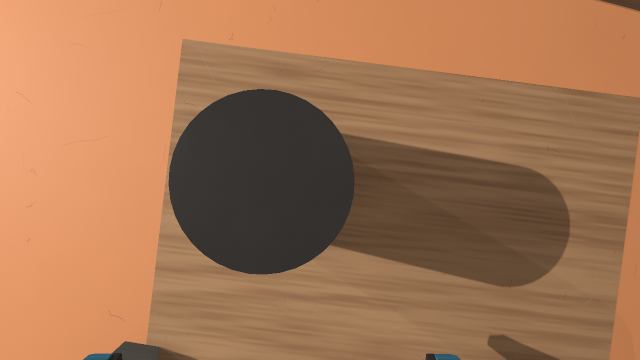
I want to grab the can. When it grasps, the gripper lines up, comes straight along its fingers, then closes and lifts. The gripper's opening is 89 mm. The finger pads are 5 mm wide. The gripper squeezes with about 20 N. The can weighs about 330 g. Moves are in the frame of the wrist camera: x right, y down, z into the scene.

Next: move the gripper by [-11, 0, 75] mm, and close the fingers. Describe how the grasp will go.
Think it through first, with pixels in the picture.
Open fingertips: [167, 297] and [365, 297]
Their height above the table: 77 mm
Way in: clear.
Between the pads: nothing. They close 18 mm to the side of it.
Answer: The fingers miss it, and close on air.

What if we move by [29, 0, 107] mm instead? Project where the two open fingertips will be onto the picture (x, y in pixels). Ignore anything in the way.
[264, 282] and [436, 283]
